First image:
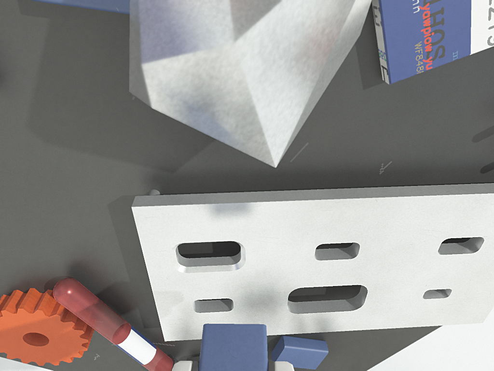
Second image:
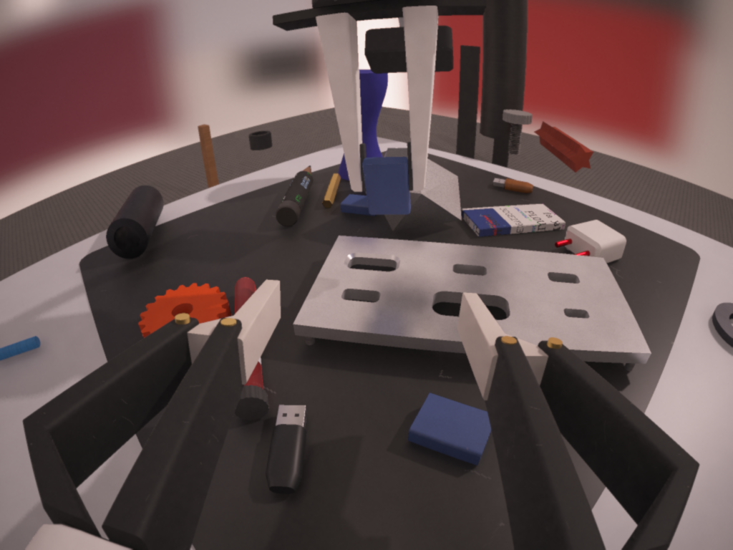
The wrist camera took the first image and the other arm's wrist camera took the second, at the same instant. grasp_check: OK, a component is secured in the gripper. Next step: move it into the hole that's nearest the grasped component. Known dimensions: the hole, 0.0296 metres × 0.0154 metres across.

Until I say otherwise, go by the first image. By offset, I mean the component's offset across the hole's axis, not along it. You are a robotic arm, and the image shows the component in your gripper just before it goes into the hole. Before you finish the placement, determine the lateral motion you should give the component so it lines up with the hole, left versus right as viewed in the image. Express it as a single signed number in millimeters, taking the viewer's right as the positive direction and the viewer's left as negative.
-10.9 mm
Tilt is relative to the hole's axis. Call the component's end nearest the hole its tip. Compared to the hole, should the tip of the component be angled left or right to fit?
Left.
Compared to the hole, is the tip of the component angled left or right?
Right.
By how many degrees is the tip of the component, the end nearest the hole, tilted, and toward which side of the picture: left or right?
3° to the right
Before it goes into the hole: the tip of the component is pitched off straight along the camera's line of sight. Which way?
Toward the lens
